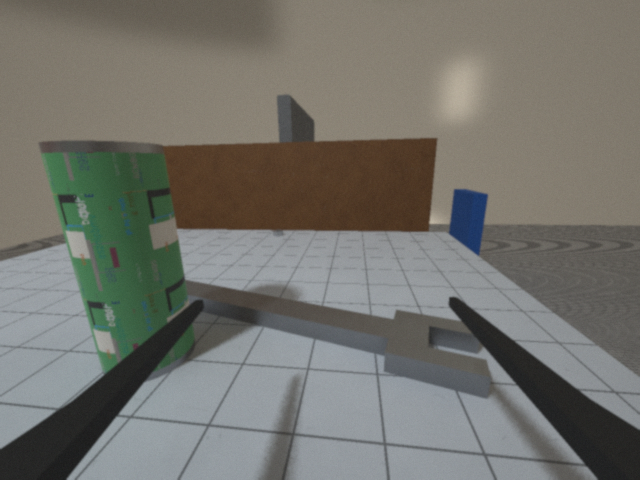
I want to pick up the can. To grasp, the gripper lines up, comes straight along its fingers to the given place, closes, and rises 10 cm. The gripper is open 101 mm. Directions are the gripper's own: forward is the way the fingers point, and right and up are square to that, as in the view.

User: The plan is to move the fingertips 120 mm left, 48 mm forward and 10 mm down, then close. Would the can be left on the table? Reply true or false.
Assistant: false
